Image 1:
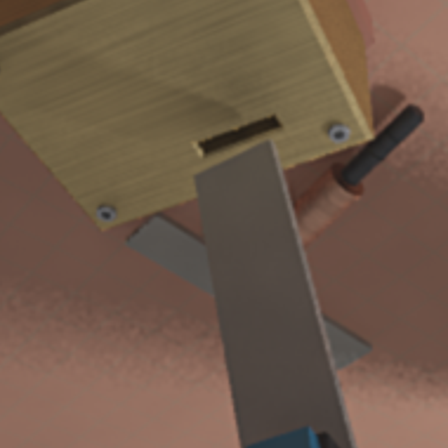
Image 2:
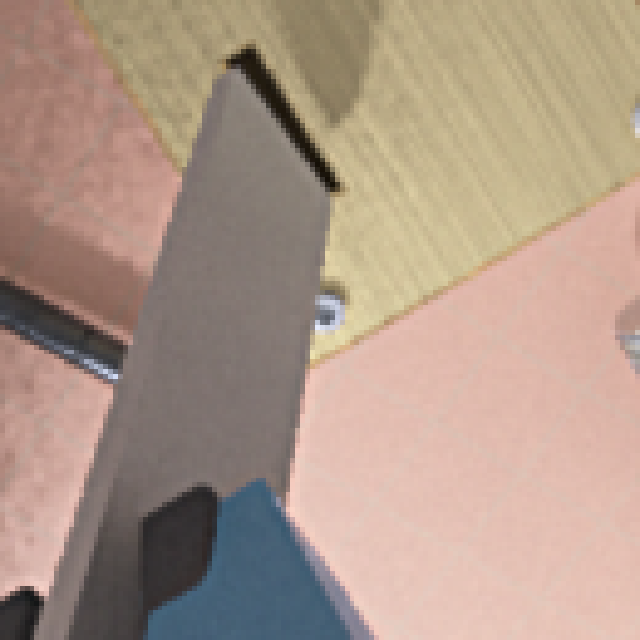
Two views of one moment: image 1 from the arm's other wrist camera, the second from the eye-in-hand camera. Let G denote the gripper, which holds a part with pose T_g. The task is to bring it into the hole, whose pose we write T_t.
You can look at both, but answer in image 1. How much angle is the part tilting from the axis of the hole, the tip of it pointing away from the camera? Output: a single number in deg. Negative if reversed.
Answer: -5
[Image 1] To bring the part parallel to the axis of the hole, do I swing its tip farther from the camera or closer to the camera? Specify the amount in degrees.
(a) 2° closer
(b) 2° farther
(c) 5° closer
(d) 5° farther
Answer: d
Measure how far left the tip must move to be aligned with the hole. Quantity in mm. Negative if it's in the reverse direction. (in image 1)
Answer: 0
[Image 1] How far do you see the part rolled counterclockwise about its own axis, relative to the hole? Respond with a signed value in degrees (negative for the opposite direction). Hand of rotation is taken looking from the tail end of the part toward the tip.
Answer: 1
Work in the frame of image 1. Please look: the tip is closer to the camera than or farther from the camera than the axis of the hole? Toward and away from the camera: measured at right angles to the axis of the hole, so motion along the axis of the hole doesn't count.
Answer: farther
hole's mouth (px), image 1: [238, 136]
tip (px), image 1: [234, 160]
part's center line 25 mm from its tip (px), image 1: [256, 261]
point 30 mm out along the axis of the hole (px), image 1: [226, 242]
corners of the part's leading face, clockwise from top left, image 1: [193, 174], [269, 137], [275, 145], [200, 182]
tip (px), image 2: [274, 139]
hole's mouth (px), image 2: [284, 126]
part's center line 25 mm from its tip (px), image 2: [244, 275]
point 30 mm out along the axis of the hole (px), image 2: [283, 209]
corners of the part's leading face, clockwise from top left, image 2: [214, 78], [237, 65], [333, 198], [310, 210]
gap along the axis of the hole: 6 mm
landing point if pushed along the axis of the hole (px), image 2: [275, 123]
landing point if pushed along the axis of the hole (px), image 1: [236, 140]
